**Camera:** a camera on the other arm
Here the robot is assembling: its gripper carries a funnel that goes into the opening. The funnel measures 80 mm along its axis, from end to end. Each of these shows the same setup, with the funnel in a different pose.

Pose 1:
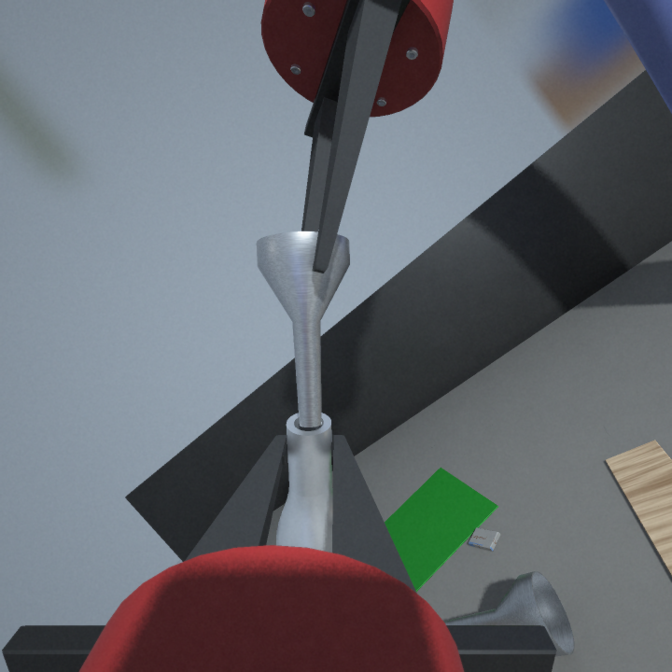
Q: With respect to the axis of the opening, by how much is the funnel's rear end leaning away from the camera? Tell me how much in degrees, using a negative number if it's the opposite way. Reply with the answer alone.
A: +17

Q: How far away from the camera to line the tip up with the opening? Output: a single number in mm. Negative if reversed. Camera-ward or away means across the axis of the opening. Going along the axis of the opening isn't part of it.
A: +5

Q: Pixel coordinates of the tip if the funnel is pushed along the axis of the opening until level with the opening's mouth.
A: [310, 428]

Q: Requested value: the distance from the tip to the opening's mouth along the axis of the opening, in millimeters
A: 2 mm

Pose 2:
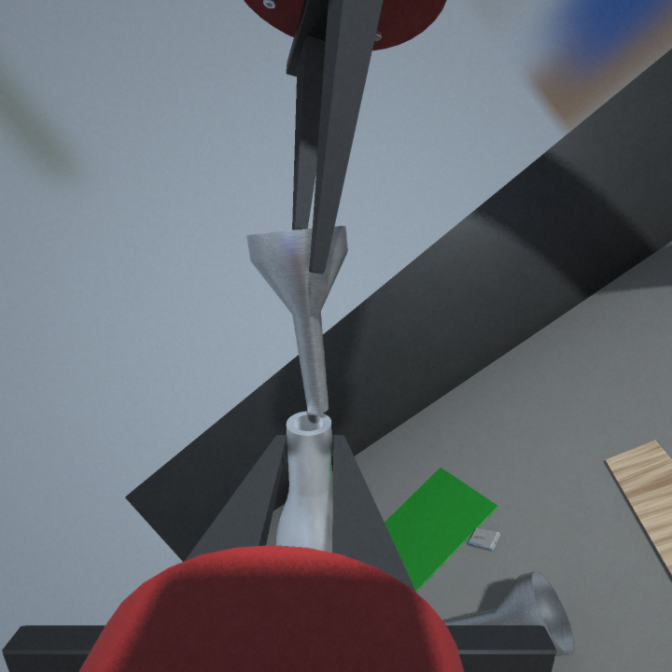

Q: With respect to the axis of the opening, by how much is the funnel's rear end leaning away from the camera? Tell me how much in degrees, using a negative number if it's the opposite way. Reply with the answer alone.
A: +4

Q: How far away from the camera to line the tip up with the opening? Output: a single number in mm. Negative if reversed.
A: -4

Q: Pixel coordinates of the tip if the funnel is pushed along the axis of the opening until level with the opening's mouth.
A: [318, 417]

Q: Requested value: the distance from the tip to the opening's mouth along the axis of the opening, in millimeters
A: 5 mm

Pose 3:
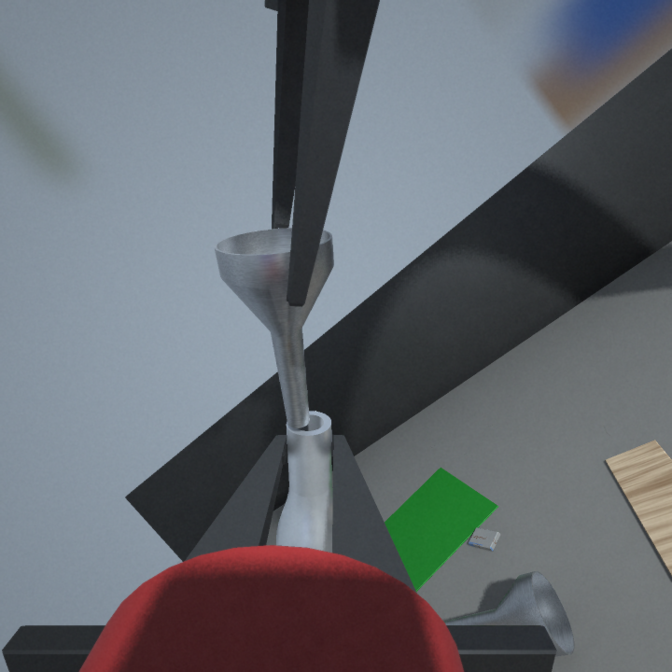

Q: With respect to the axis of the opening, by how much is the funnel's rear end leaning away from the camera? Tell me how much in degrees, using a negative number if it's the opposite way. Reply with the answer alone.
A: -8

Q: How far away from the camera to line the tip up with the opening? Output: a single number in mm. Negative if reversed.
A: +4

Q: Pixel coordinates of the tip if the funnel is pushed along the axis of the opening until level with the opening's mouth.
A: [298, 427]

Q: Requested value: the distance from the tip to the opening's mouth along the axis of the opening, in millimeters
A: 4 mm

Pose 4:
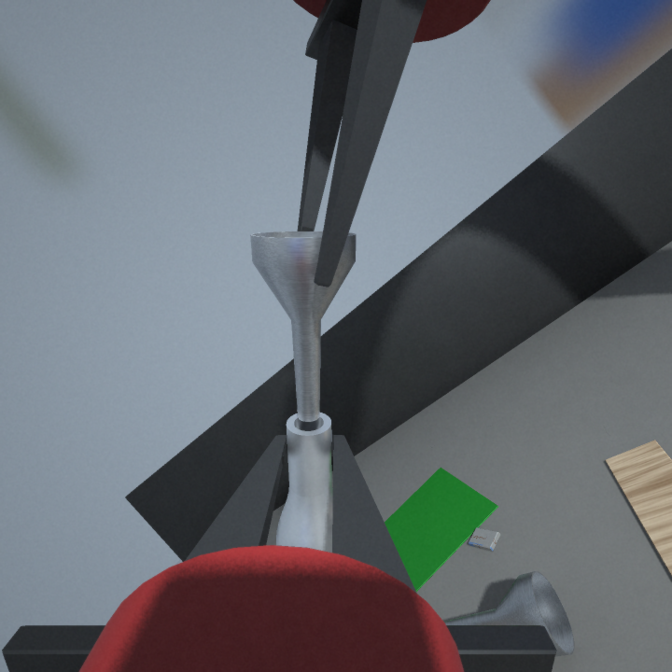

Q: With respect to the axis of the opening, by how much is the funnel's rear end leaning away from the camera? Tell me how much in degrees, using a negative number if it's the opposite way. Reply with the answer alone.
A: 0

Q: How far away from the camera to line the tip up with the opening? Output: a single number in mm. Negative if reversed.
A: 0

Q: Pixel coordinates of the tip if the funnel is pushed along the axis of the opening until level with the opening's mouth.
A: [308, 422]

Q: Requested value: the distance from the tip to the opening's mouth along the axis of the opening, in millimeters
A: 3 mm

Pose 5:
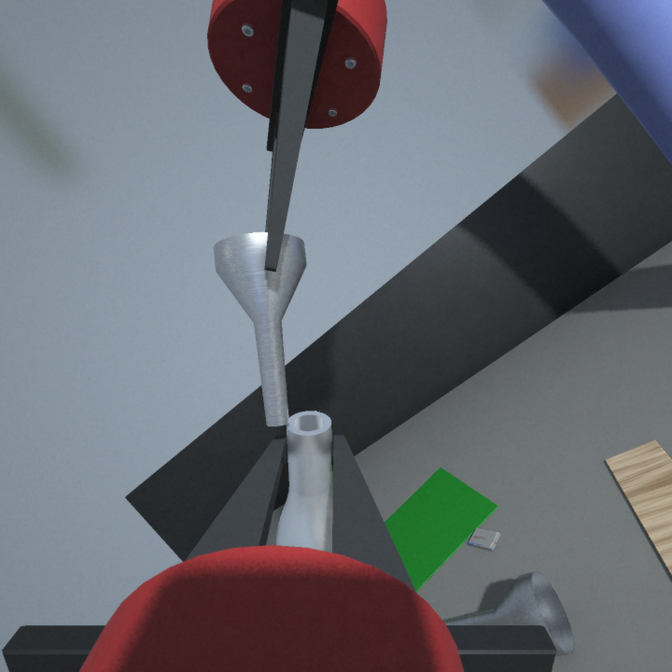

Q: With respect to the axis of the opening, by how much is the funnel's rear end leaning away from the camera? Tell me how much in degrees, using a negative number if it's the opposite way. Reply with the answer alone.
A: +21

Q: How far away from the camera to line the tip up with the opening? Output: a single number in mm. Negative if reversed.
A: +2

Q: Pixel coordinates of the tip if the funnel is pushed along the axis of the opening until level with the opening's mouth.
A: [278, 427]

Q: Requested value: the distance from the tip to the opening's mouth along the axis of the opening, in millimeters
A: 2 mm

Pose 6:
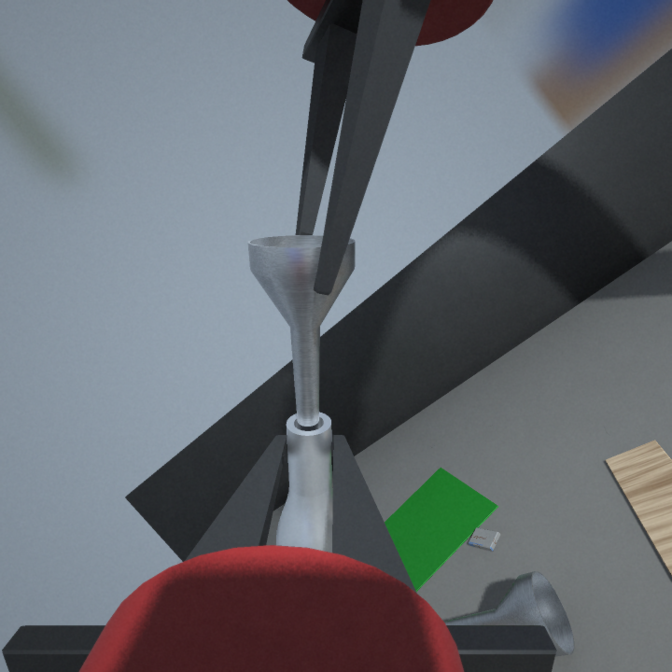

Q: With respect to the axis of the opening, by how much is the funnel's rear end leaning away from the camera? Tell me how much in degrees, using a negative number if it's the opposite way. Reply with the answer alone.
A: -2

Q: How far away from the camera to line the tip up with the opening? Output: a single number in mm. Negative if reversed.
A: 0

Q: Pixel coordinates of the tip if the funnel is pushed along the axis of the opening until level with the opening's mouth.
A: [308, 422]

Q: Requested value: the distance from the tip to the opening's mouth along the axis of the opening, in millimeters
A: 1 mm

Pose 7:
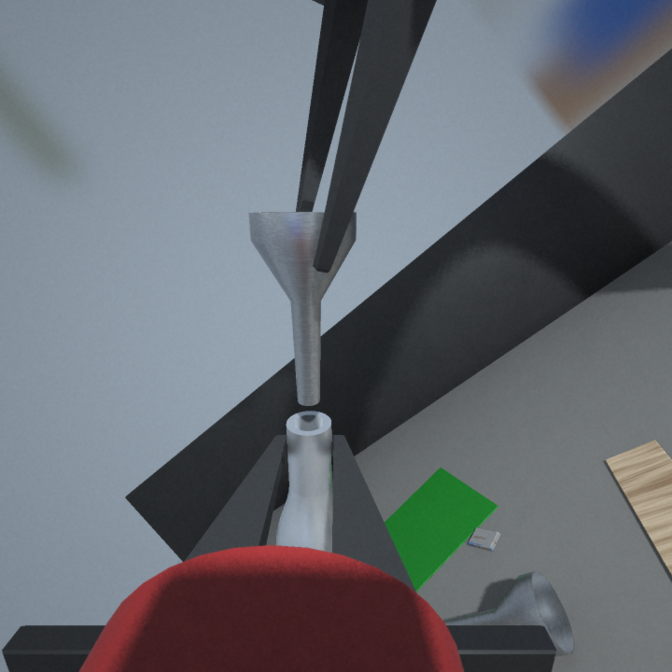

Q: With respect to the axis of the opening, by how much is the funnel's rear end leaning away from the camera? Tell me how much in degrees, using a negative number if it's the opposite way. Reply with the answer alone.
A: 0

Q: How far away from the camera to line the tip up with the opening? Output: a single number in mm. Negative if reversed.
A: 0

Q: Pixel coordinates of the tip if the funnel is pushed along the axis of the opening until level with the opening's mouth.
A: [309, 422]

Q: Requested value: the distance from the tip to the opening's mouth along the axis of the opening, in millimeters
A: 11 mm
